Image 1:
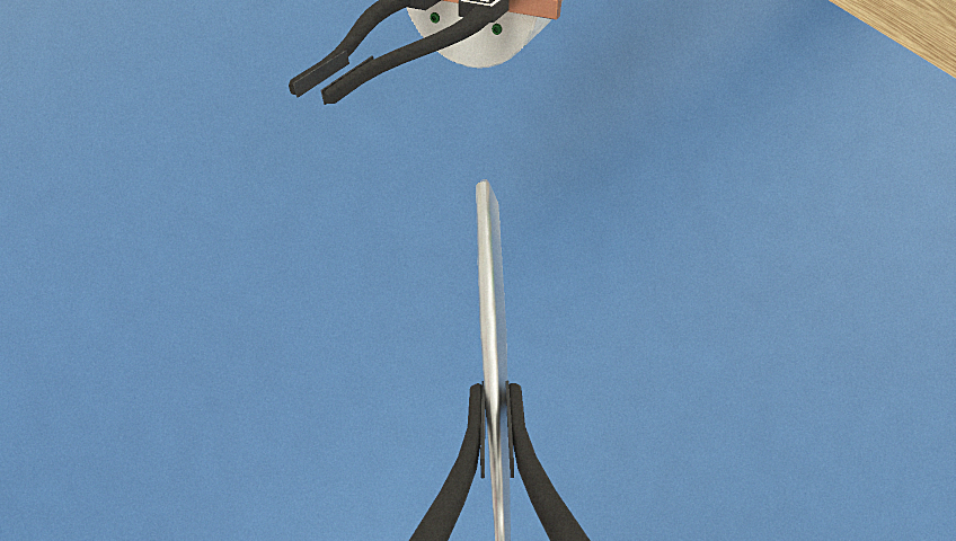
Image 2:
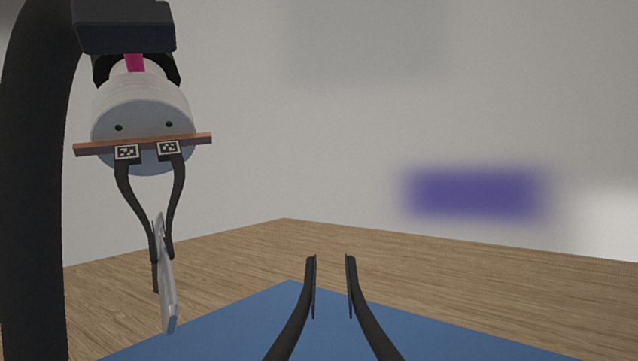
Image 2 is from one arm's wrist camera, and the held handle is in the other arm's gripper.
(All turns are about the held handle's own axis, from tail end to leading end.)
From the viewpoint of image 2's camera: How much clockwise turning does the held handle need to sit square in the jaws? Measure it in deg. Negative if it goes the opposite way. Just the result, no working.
-18
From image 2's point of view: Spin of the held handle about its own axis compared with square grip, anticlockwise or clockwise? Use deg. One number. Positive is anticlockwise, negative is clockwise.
-18
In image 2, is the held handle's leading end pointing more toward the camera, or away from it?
Toward
